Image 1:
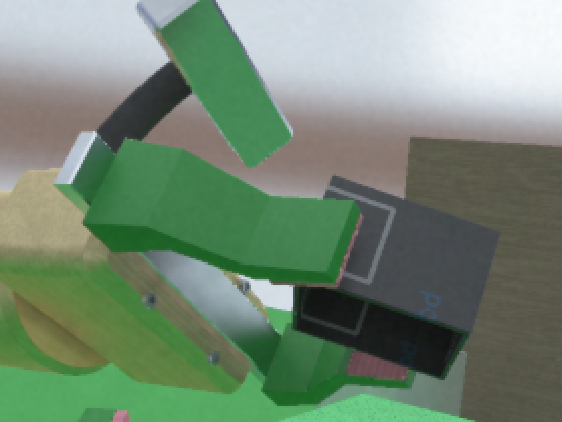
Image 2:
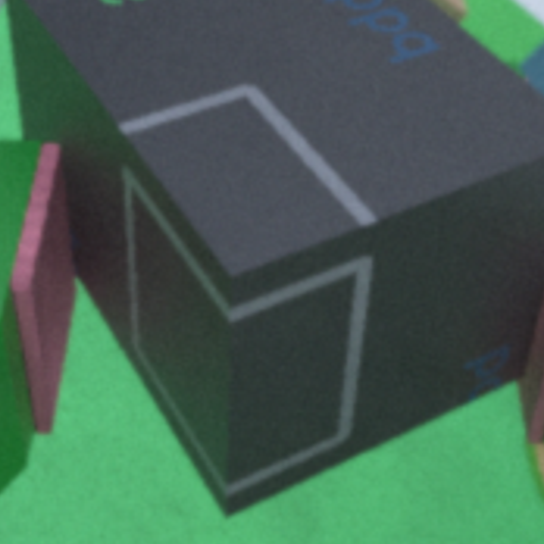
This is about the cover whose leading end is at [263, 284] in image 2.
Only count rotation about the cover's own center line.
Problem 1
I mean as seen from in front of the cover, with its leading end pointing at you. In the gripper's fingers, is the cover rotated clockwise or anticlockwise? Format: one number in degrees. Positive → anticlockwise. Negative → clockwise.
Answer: -30.4
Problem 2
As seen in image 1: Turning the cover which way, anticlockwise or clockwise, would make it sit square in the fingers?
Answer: Anticlockwise
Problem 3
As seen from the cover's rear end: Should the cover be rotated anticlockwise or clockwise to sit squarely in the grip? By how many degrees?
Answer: 30.4° clockwise
